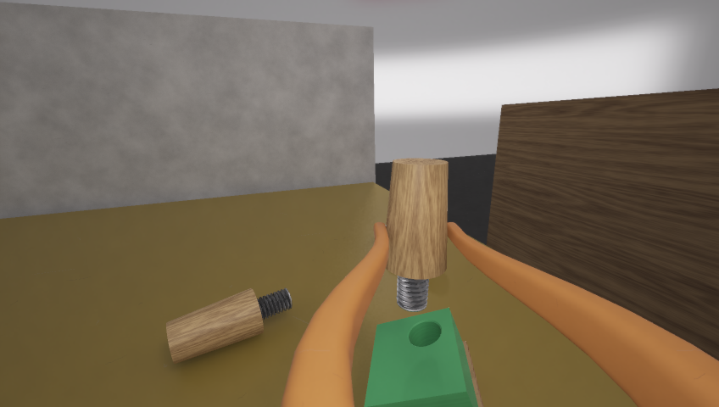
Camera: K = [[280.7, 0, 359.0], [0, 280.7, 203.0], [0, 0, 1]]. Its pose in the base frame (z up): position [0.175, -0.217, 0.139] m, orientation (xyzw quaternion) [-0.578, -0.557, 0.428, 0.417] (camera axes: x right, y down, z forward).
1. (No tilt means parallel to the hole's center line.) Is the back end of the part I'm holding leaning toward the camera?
Yes.

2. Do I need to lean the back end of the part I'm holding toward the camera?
No.

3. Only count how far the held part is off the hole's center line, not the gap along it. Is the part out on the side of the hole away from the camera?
Yes

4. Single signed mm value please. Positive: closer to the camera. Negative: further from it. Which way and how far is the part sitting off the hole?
-4.6

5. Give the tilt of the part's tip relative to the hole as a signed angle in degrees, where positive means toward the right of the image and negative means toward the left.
-22.6°

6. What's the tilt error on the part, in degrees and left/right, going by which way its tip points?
22.6° left

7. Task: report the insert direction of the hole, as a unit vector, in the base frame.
[0.07, 0.36, -0.93]

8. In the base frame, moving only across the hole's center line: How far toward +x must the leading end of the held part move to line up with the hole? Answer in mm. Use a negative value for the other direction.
4.6

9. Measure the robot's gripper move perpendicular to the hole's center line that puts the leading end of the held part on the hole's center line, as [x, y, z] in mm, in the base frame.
[4.6, 0.2, 0.4]
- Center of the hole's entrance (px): [424, 332]
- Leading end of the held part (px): [411, 303]
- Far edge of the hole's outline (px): [419, 322]
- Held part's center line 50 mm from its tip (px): [416, 210]
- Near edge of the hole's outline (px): [429, 344]
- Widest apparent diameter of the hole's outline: 33 px
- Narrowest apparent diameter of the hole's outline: 23 px
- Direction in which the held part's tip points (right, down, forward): [0.00, 0.96, 0.27]
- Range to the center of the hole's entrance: 16.2 cm
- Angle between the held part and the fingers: 90.0 degrees
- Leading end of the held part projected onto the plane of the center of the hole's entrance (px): [421, 326]
